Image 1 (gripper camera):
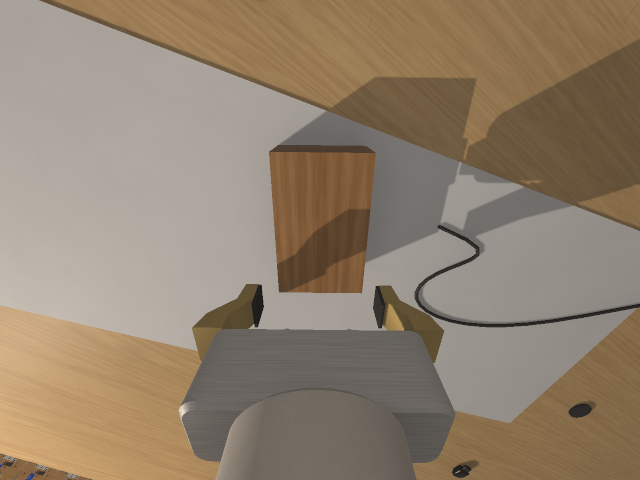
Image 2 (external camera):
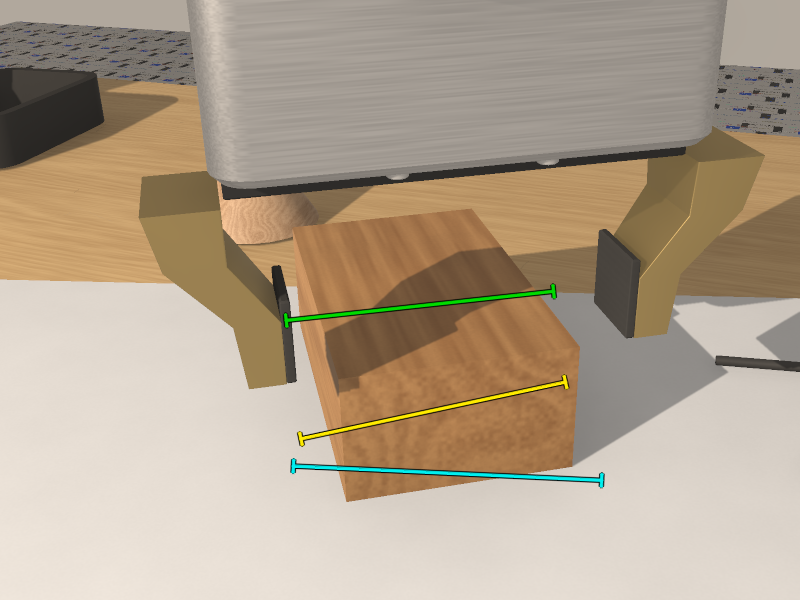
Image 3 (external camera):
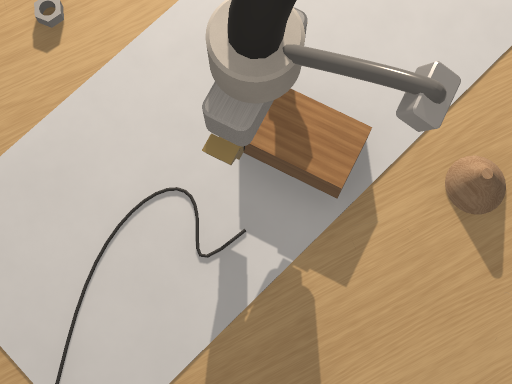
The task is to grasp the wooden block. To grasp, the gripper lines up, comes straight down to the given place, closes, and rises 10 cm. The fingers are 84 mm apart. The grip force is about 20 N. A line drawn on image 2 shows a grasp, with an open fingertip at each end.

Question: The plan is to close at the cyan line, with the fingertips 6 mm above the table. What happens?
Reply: It slips out as the fingers close.
